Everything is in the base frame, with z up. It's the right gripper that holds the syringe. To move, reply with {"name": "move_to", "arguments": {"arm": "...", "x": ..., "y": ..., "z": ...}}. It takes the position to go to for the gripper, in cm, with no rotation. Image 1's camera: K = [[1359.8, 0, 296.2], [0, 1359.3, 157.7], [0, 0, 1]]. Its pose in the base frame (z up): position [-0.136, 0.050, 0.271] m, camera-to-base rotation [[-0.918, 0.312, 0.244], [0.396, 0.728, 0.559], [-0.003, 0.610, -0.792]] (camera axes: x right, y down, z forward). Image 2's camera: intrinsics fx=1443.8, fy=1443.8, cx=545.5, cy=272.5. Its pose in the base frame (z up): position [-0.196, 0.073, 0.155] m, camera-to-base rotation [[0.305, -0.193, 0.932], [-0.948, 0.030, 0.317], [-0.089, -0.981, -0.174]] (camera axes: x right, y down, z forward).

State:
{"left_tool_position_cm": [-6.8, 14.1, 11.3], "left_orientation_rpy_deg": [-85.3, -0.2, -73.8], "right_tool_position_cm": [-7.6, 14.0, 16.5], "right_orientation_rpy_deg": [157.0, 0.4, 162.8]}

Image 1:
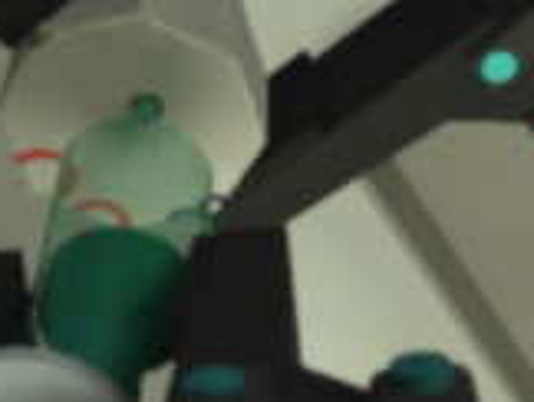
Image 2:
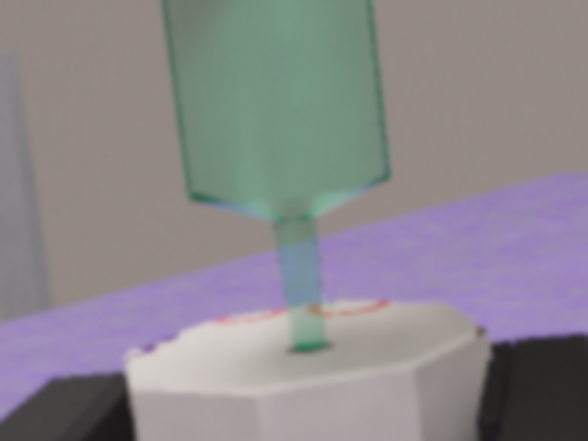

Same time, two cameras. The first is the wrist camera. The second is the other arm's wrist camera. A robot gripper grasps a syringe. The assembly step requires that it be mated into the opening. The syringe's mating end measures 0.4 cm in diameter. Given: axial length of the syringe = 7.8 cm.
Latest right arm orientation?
[157.0, 0.4, 162.8]
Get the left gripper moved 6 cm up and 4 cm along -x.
{"name": "move_to", "arguments": {"arm": "left", "x": -10.8, "y": 14.1, "z": 17.3}}
